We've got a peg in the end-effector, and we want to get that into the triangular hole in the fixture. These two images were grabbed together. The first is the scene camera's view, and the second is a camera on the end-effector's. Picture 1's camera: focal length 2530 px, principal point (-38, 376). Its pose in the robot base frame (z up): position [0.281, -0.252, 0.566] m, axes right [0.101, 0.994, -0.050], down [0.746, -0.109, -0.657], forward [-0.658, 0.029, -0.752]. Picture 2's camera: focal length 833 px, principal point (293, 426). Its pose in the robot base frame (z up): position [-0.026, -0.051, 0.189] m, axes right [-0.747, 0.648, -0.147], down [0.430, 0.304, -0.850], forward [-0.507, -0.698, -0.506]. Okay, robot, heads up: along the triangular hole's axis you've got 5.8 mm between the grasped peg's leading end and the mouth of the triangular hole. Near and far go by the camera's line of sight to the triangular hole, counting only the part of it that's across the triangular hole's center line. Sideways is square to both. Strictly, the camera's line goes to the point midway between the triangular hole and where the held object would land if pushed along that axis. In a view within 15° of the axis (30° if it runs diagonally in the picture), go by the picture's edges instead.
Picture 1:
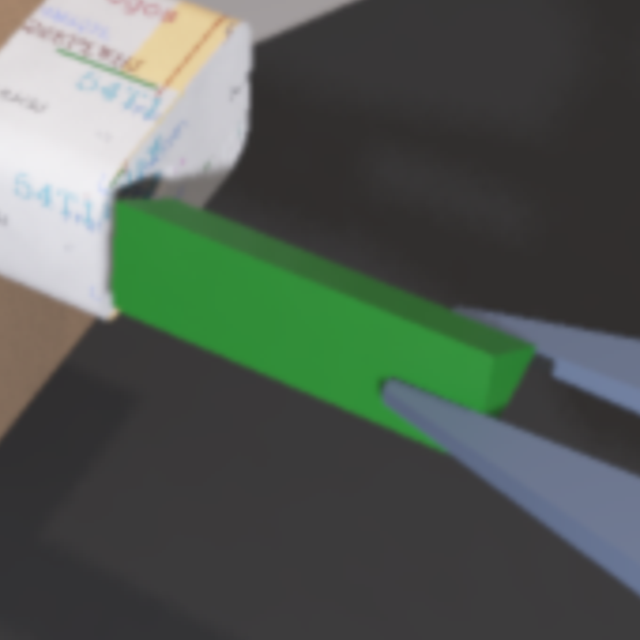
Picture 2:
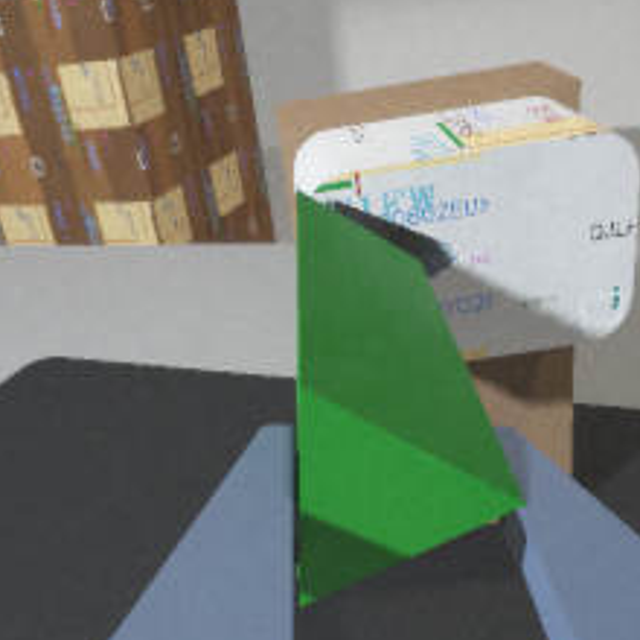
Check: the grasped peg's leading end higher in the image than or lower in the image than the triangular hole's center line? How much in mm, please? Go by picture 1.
Lower, 5.2 mm
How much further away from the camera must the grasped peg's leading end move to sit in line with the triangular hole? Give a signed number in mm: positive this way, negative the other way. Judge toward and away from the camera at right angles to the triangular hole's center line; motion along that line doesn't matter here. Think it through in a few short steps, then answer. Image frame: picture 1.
Picture 1: tip at (133, 235), triangular hole at (136, 213)
Picture 2: tip at (338, 260), triangular hole at (385, 266)
Let g be the gap along the axis, d the offset away from picture 1's camera, and s the offset downward in picture 1
s ≈ 5.2 mm
In picture 1 it looks 1.4 mm out along the axis: 0.94 g + 0.35 d = 1.4
In picture 2 it looks -5.5 mm out along the axis: 0.36 g + 0.85 d + 0.39 s = -5.5
Solving: g = 5.7 mm, d = -11.3 mm
=> 11.3
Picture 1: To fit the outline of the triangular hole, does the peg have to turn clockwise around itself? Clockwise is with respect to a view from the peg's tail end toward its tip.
No
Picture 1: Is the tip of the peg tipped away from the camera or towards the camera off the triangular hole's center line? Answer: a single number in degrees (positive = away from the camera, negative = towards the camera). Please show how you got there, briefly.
If it were straight, the peg would be seen about 70° from end-on
It's seen about 66° from end-on
Its tail end leans 70 - 66 = 4° towards the camera, so its tip points away from the camera
=> 4
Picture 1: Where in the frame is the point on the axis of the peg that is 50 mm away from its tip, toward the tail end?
(313, 310)
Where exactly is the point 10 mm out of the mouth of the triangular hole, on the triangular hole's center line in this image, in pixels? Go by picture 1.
(171, 227)
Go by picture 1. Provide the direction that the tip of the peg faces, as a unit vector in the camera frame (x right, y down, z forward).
[-0.82, -0.38, 0.43]
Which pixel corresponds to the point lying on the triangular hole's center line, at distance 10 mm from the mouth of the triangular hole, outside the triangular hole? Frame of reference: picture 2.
(392, 281)
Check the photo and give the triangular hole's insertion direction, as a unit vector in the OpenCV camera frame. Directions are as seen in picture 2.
[-0.05, -0.51, 0.86]
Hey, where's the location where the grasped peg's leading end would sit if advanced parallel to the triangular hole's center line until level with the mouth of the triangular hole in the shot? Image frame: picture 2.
(335, 252)
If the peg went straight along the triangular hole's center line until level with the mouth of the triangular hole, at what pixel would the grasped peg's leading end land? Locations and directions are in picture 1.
(113, 227)
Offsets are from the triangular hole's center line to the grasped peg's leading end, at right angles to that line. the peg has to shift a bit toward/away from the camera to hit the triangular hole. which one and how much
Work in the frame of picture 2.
away, 7.5 mm
